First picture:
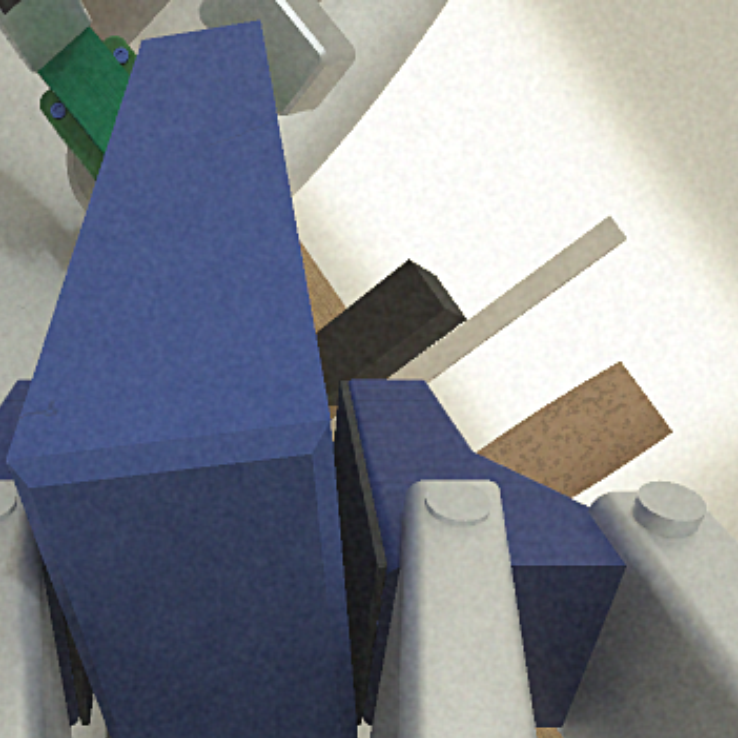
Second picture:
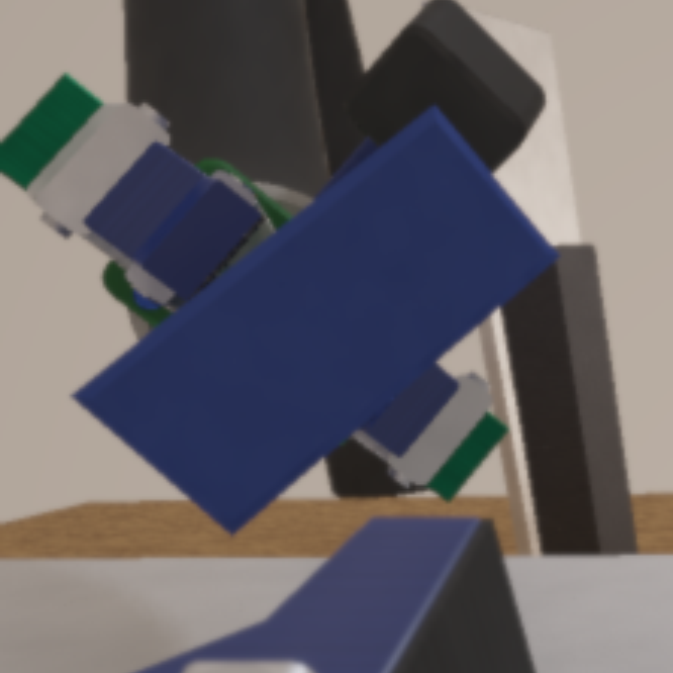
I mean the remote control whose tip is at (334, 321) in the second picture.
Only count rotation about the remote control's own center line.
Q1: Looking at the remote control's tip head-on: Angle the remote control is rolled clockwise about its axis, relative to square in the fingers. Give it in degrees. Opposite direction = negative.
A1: 9
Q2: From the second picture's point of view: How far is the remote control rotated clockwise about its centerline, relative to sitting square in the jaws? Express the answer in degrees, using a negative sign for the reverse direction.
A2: 9
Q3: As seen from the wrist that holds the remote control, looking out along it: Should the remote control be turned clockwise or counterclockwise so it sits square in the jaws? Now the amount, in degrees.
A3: clockwise, 9°
